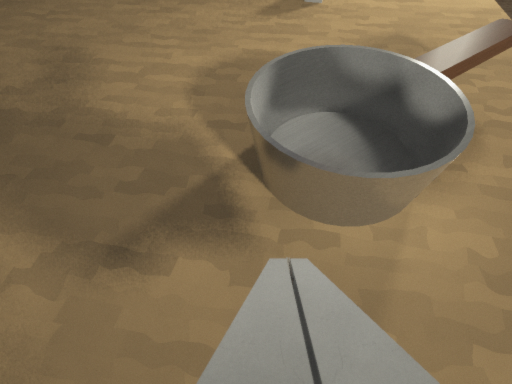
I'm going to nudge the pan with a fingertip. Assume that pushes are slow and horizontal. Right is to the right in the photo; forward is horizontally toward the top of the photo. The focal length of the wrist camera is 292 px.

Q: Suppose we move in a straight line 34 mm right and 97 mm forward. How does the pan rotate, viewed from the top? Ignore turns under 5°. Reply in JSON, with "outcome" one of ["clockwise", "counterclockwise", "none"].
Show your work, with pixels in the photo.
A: The push goes from (287, 262) to (332, 113).
In the photo, it goes mostly up.
The center of mass is at (351, 134). Projected to the push's height, it's at (361, 100).
The push's line passes left of the center of mass.
Pushing up, left of the center of mass, turns it clockwise.
Answer: {"outcome": "clockwise"}

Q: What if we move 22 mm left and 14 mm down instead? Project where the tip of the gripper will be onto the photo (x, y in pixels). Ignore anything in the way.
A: (236, 276)

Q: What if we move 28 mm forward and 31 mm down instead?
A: (281, 240)
